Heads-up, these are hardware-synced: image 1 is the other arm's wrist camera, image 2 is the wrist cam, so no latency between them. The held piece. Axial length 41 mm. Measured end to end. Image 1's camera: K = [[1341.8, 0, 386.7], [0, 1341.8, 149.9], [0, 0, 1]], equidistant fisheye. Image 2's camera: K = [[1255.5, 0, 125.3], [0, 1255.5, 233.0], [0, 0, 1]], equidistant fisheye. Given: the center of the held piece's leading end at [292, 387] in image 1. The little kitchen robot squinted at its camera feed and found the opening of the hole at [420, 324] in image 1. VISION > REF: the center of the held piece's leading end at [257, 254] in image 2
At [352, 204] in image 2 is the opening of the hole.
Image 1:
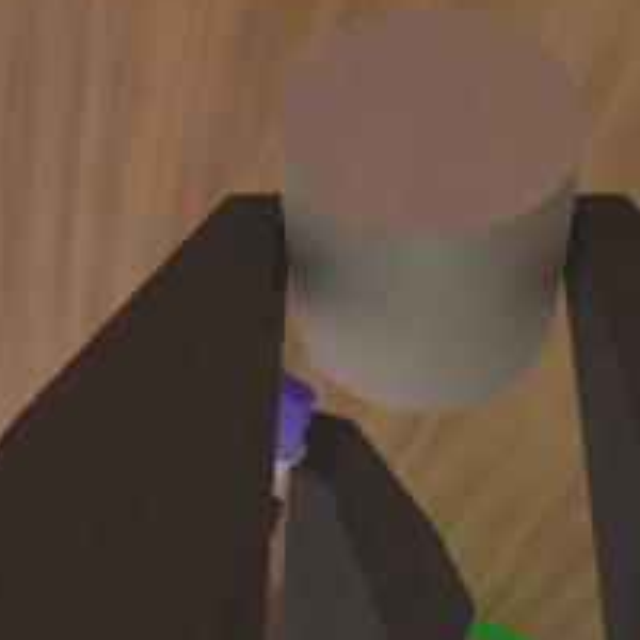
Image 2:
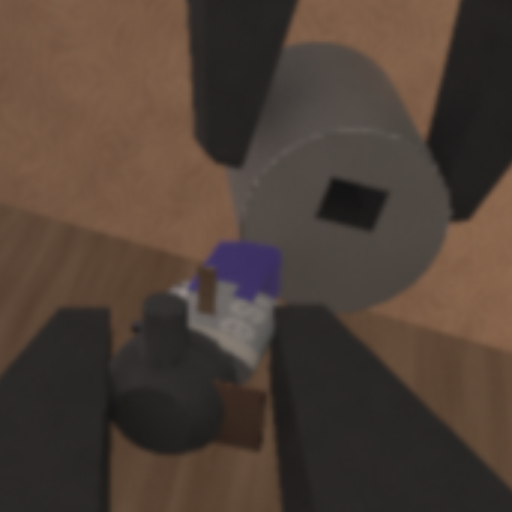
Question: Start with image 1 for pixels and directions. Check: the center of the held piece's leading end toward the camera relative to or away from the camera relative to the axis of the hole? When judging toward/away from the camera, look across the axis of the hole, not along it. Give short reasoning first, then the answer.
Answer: Image 1: leading end at [292, 387], hole at [420, 324]
Image 2: leading end at [257, 254], hole at [352, 204]
Let g be the gap along the axis, d the offset away from image 1's camera, and s the offset to the right in image 1
s ≈ -16.8 mm
In image 1 it looks 9.2 mm out along the axis: 0.56 g - 0.82 d - 0.07 s = 9.2
In image 2 it looks 1.8 mm out along the axis: 0.53 g + 0.64 d + 0.56 s = 1.8
Solving: g = 18.1 mm, d = 2.6 mm
Answer: away
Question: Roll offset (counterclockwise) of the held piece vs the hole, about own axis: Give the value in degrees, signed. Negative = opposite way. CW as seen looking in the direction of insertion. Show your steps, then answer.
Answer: Across its leading end, its midline runs from [277, 379] to [307, 394]
Matched to the hole, that would run from [276, 383] to [308, 390]
So it's rolled about 17° counterclockwise
Answer: 17
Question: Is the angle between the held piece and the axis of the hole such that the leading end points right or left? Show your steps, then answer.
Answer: Leading end at [292, 387]
10 mm back along its center line: [268, 418]
If it were straight, that would be at [296, 424]
The difference has a component of 27.5 px left
At about 7.09 px/mm, that's 27.5 / 7.09 = 3.9 mm
Its tail end leans asin(3.9 / 10) = 23° that way, so its leading end points right
Answer: right
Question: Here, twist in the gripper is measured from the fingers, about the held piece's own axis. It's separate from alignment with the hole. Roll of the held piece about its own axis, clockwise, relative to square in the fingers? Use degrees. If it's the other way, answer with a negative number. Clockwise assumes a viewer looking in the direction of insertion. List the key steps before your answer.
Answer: Across its leading end, its midline runs from [277, 379] to [307, 394]
Square in the fingers, that would run from [277, 379] to [307, 395]
So it's rolled about 1° clockwise
Answer: 1
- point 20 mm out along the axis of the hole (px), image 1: [417, 407]
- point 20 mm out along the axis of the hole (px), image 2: [378, 276]
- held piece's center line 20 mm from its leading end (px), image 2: [212, 325]
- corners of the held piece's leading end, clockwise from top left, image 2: [241, 240], [274, 246], [273, 268], [240, 262]
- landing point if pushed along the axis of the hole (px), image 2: [243, 190]
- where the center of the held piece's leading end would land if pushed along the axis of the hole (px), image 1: [284, 310]
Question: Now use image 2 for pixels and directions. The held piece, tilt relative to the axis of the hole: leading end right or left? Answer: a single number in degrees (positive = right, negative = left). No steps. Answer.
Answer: 20
